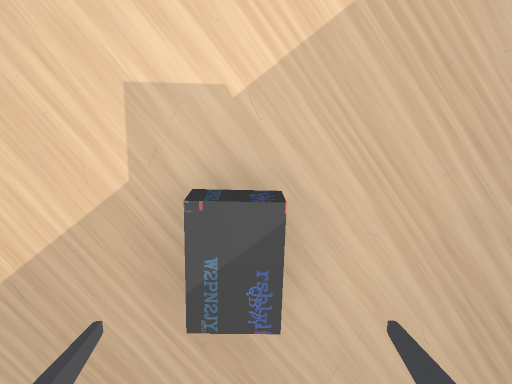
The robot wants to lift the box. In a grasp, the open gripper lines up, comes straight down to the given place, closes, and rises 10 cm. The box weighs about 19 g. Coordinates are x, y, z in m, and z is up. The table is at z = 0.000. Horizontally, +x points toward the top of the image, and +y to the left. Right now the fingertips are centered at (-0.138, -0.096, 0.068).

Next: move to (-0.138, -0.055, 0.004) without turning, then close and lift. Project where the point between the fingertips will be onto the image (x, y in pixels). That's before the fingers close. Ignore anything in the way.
(170, 253)

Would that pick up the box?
No

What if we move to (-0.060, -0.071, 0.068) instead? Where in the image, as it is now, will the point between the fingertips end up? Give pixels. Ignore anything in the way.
(161, 94)

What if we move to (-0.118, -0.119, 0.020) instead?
(297, 225)

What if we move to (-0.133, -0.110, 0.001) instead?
(274, 241)
